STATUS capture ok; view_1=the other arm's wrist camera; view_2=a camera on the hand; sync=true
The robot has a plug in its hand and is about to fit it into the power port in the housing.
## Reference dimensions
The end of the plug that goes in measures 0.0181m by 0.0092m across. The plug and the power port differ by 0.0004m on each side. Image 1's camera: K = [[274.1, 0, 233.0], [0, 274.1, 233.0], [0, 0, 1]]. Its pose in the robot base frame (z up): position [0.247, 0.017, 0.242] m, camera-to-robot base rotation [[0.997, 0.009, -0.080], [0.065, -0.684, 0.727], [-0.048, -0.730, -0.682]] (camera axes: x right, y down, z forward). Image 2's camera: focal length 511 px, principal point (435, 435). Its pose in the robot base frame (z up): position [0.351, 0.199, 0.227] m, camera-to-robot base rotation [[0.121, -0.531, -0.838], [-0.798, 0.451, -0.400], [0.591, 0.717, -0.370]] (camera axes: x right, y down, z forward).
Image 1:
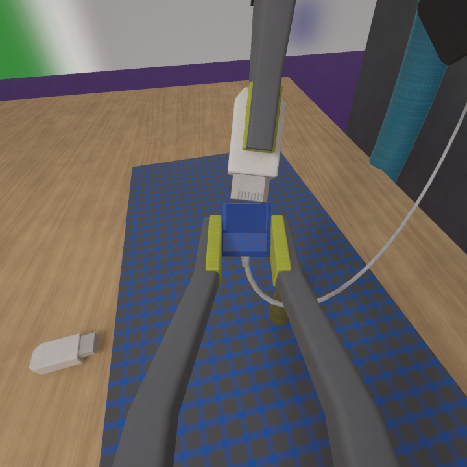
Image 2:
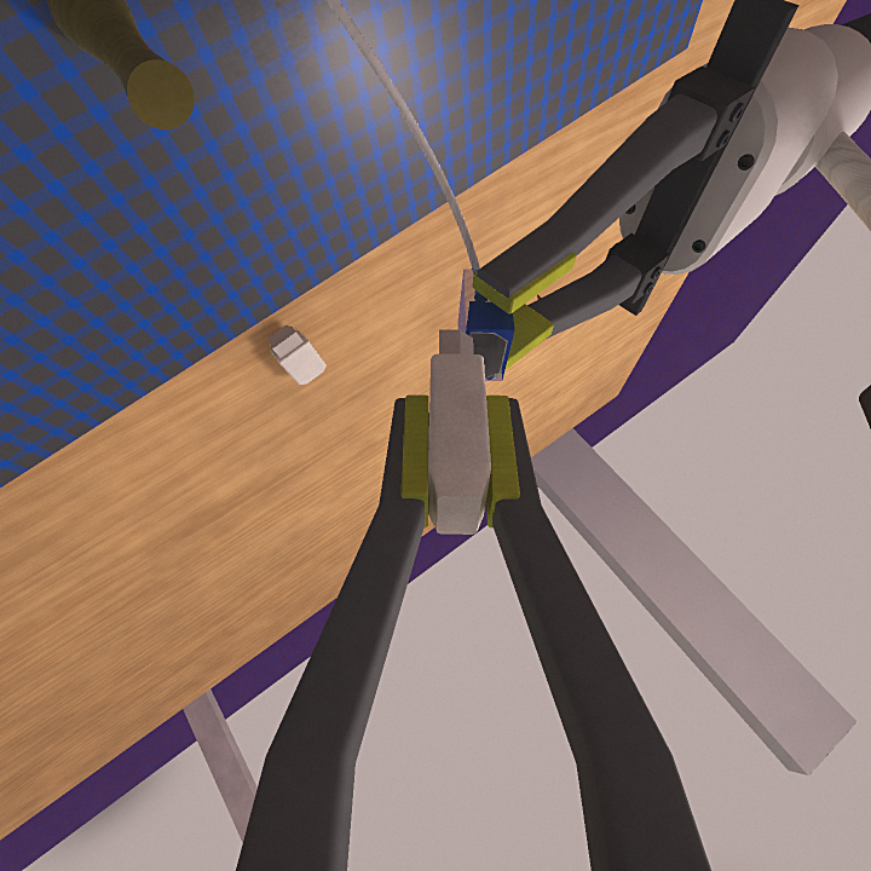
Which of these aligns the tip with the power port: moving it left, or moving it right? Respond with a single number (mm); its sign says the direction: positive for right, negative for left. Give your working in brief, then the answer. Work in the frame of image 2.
Tip at (455, 354), power port at (485, 356)
Gap along the axis ≈ 1.1 mm
Pushed straight in, it lands at (455, 351)
Its miss has a component of 30.1 px left
Scale that way ≈ 3.54 px/mm
Offset = 30.1 / 3.54 = 8.5 mm
=> 8.5
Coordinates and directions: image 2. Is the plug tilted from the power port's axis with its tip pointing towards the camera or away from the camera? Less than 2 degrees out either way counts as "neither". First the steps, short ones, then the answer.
If it were straight, the plug would be seen about 49° from end-on
It's seen about 43° from end-on
Its back end leans 49 - 43 = 6° towards the camera, so its tip points away from the camera
=> away
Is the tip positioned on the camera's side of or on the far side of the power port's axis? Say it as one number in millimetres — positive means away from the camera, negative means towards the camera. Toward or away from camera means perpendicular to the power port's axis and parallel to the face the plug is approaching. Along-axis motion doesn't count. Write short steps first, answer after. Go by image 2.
Image 2: tip at (455, 354), power port at (485, 356)
Image 1: tip at (248, 200), power port at (245, 203)
Let g be the gap along the axis, d the offset away from image 2's camera, and s the offset to the right in image 2
s ≈ -8.5 mm
In image 2 it looks -1.3 mm out along the axis: 0.76 g + 0.65 d + 0.02 s = -1.3
In image 1 it looks 1.4 mm across the axis (right is positive): -0.98 d + 0.18 s = 1.4
Solving: g = 1.1 mm, d = -3.0 mm
=> -3.0
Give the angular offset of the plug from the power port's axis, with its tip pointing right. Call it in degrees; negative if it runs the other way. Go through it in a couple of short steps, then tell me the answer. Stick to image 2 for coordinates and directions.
Tip at (455, 354)
50 mm back along its center line: (458, 510)
If it were straight, that would be at (460, 521)
The difference has a component of 0.9 px left
At about 4.46 px/mm, that's 0.9 / 4.46 = 0.2 mm
Its back end leans asin(0.2 / 50) = 0° that way
=> 0
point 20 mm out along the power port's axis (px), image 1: (246, 159)
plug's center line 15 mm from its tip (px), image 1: (252, 170)
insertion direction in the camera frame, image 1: [0.00, 0.99, 0.12]
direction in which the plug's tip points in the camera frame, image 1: [-0.10, 0.99, 0.10]
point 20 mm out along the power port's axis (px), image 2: (489, 414)
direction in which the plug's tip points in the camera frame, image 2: [0.01, -0.78, 0.62]
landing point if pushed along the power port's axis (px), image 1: (248, 203)
